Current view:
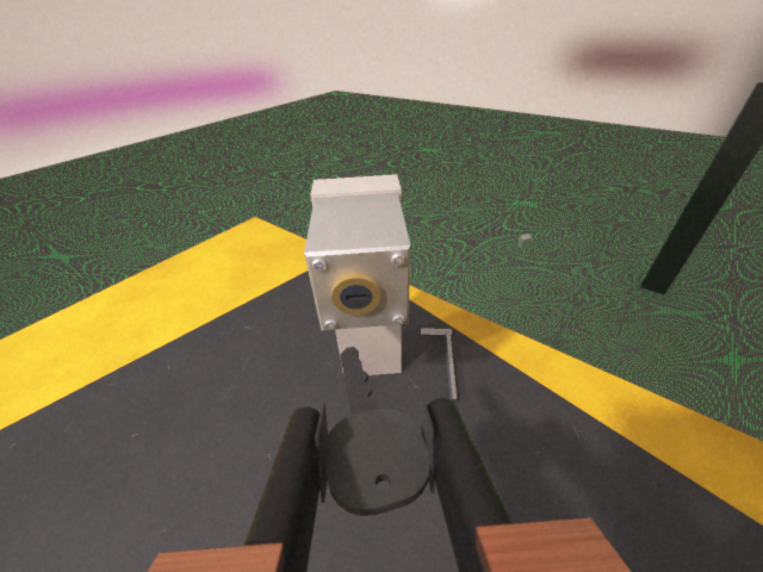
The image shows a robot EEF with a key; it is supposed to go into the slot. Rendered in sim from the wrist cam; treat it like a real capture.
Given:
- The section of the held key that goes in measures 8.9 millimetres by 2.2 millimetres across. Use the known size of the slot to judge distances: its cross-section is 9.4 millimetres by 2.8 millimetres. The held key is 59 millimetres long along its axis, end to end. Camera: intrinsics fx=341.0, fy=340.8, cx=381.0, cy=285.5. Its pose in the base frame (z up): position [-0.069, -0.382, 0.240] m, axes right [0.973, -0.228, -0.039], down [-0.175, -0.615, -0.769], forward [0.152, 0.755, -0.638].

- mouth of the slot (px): (356, 297)
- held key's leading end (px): (350, 349)
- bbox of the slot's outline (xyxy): [345, 294, 366, 300]
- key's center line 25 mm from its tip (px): (362, 399)
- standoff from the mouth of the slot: 30 mm
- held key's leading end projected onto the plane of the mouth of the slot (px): (350, 297)
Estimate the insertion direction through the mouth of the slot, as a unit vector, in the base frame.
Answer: [0.16, 0.99, 0.00]
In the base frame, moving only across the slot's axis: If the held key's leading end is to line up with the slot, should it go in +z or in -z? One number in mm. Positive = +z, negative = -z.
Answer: 0
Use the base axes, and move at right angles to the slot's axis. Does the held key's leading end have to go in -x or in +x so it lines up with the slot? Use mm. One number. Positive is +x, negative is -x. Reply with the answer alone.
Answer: +2
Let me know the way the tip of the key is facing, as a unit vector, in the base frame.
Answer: [-0.01, 0.99, -0.14]
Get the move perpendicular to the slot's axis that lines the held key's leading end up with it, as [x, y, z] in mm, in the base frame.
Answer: [2.4, -0.4, -0.3]
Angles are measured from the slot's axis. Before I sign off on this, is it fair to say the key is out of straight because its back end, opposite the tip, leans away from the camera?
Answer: No
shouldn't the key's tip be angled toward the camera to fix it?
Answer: yes
